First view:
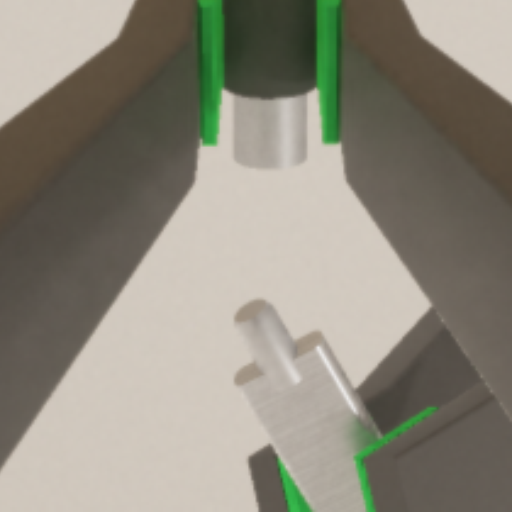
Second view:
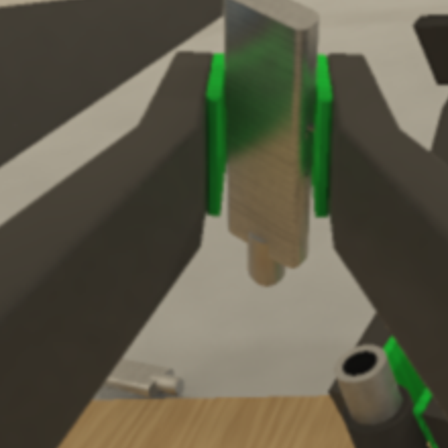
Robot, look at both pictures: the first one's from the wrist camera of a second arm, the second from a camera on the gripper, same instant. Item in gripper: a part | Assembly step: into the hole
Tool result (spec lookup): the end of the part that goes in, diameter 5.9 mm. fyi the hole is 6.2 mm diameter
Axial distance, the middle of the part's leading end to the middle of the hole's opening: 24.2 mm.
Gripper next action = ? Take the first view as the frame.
Swing the part's tail end 28 deg left and 4 deg to the near side, pivoting on its tip. Move the part 2.7 mm right and 8.9 mm to the near side. Then push it straight in.
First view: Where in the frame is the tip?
[249, 310]
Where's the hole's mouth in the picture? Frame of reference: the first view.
[270, 156]
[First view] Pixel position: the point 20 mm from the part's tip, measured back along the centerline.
[319, 427]
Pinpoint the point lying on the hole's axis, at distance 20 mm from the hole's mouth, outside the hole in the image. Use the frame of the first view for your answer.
[271, 310]
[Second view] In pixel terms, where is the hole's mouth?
[359, 363]
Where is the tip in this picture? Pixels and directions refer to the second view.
[266, 274]
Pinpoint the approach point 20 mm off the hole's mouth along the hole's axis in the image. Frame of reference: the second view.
[321, 264]
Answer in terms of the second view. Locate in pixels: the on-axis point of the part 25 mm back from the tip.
[268, 162]
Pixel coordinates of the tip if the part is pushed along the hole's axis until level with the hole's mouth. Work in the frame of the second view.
[316, 396]
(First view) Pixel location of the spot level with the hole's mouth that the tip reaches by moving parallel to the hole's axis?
[248, 133]
